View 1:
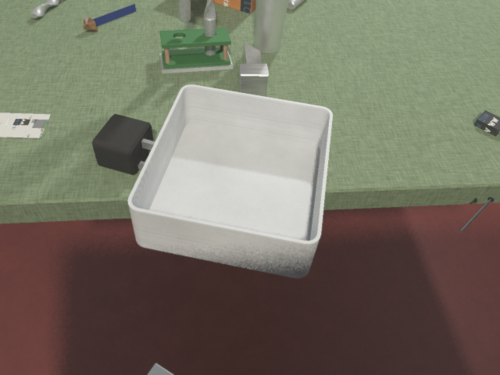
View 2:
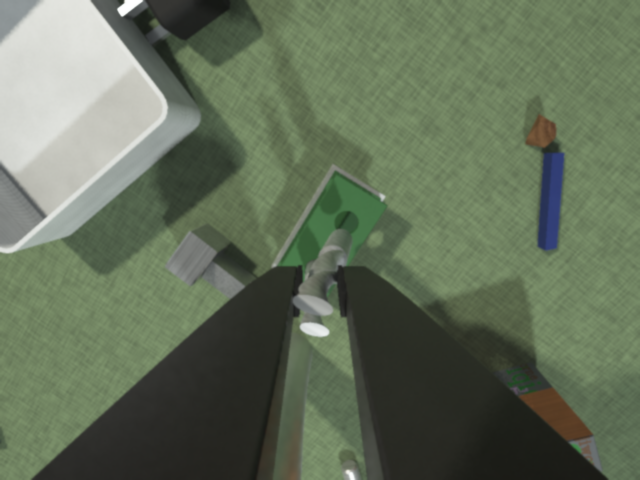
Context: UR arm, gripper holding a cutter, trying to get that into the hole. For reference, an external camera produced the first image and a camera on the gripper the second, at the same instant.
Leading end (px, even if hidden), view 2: (341, 240)
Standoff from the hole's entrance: 0.019 m
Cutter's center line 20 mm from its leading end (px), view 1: (184, 2)

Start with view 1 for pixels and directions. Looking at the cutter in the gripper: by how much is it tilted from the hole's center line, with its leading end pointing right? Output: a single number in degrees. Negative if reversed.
-2
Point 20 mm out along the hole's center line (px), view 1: (178, 18)
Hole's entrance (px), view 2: (346, 222)
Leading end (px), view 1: (184, 19)

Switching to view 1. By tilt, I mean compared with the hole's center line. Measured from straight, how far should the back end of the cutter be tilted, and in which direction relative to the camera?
9°, away from the camera

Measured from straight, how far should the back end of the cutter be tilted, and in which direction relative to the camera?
9°, away from the camera
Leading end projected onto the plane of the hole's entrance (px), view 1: (185, 35)
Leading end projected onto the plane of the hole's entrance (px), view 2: (339, 231)
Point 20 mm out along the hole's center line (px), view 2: (348, 231)
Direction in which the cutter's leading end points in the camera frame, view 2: [0.14, -0.20, 0.97]
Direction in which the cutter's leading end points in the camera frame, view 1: [-0.08, 0.62, 0.78]
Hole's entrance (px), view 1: (179, 35)

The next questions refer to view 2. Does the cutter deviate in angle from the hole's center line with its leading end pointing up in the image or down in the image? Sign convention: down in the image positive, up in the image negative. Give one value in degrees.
+4

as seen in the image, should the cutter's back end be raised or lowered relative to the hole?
it should be lowered.

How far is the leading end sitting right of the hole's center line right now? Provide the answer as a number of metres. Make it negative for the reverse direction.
-0.004
